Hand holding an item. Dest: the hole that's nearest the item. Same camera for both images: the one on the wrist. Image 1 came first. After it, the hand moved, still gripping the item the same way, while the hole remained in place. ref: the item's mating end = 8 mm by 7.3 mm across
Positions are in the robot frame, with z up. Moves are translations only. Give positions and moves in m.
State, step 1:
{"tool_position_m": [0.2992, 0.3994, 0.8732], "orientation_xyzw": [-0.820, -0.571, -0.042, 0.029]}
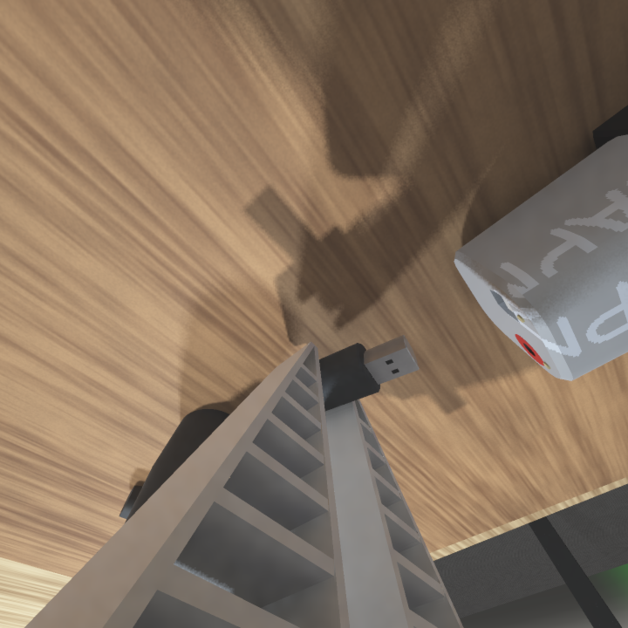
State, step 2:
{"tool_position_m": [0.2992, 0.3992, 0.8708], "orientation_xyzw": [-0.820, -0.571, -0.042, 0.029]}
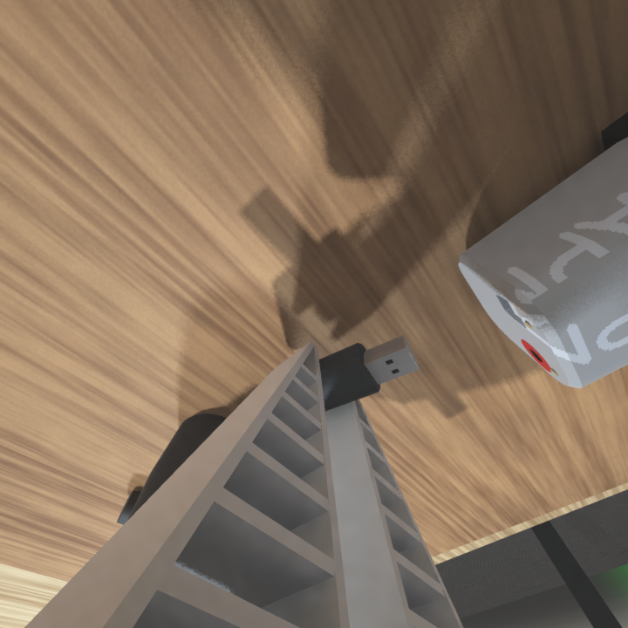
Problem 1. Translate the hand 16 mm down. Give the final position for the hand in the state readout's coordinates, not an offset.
[0.2992, 0.3992, 0.8548]
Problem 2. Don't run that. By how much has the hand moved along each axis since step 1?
[0.0000, -0.0002, -0.0024]
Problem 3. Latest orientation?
[-0.820, -0.571, -0.042, 0.029]
